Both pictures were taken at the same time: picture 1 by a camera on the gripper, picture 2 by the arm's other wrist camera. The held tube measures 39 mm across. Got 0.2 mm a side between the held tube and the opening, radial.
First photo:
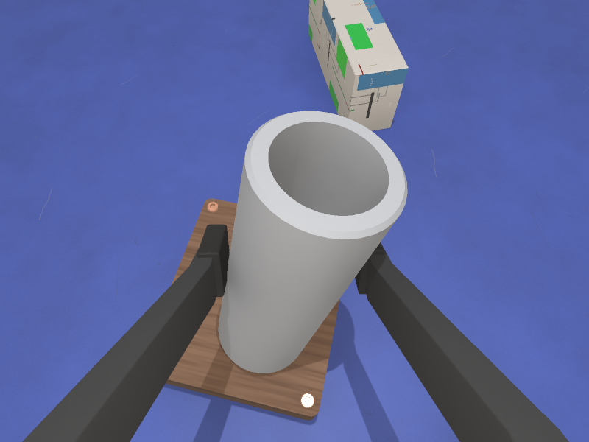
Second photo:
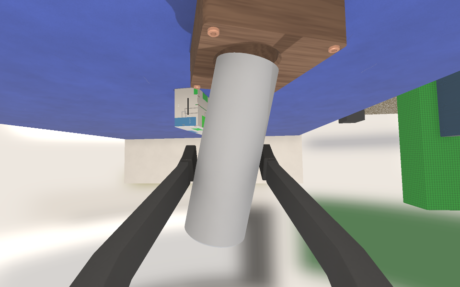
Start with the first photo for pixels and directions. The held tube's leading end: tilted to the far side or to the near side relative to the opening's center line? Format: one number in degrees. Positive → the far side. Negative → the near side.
-2.6

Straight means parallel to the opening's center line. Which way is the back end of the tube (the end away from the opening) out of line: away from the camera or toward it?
Away from the camera

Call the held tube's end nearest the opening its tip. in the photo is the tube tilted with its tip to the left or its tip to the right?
left

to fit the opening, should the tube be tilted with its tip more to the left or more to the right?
right

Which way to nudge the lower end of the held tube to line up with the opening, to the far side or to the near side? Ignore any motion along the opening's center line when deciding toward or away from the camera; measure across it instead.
Far side

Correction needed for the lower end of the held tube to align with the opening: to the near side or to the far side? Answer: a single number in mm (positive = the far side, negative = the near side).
3.7
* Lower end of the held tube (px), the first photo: [263, 327]
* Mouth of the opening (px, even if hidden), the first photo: [263, 322]
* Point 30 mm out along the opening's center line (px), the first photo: [258, 301]
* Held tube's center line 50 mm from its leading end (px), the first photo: [284, 276]
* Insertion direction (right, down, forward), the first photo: [0.00, 0.49, 0.87]
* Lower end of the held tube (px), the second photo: [247, 66]
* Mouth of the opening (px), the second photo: [246, 62]
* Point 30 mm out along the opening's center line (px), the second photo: [247, 108]
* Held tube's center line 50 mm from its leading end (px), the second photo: [231, 145]
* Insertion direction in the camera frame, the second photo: [-0.01, -1.00, 0.06]
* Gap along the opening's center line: 4.6 mm
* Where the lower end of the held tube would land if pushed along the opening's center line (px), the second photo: [247, 59]
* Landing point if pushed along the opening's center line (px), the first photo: [263, 330]
